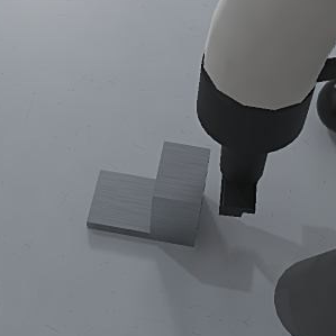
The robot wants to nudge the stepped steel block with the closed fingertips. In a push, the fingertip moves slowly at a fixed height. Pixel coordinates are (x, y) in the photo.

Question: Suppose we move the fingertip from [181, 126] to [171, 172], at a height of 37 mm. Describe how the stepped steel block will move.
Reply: It slides along with almost no turn.
